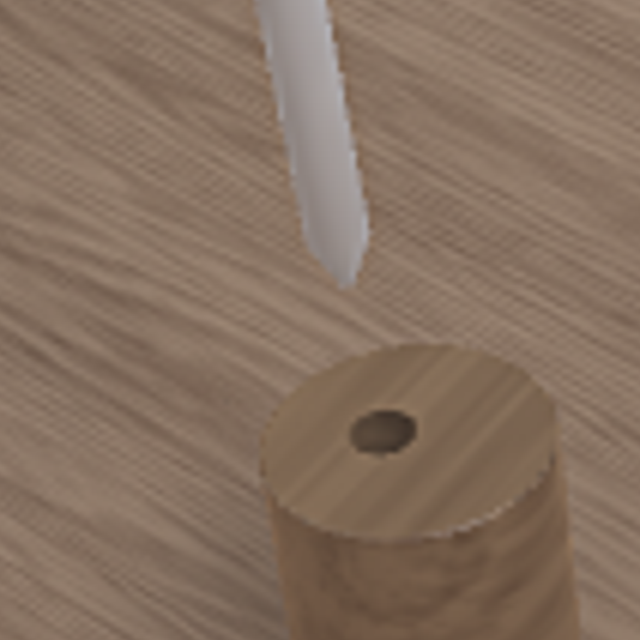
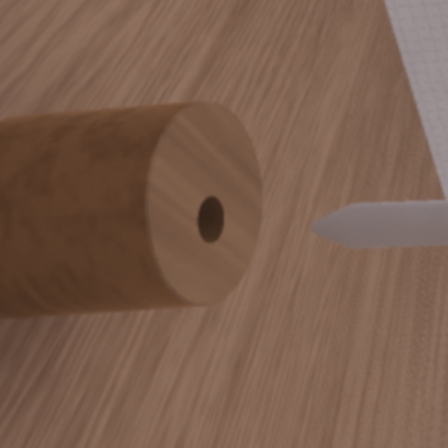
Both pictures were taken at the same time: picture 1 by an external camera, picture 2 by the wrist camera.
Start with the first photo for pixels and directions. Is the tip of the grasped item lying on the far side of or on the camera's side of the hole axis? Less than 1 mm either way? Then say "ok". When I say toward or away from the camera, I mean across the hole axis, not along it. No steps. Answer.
far side

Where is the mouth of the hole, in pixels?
(383, 432)

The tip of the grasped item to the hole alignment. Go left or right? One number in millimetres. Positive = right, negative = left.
2.4

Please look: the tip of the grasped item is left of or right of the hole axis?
left

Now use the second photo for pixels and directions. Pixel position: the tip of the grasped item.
(313, 227)

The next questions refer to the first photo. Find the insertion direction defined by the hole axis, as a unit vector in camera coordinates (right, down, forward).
[0.02, 0.76, 0.65]

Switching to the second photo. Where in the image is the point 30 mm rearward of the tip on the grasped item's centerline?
(430, 222)

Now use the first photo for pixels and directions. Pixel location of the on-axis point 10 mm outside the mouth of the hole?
(376, 389)

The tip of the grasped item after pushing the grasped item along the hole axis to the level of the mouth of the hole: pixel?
(366, 412)

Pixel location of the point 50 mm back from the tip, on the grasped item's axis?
(300, 48)

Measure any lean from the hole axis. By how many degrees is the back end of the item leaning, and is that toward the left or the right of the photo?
2.1°, toward the left.

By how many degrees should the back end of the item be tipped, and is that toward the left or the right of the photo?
2.1°, toward the right.

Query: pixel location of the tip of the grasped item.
(346, 282)

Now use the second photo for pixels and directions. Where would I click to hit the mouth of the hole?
(211, 219)

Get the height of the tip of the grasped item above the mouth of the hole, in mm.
29.9 mm

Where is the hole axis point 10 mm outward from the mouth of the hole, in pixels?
(248, 216)

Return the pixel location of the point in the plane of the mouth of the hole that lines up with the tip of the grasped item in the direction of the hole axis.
(199, 235)
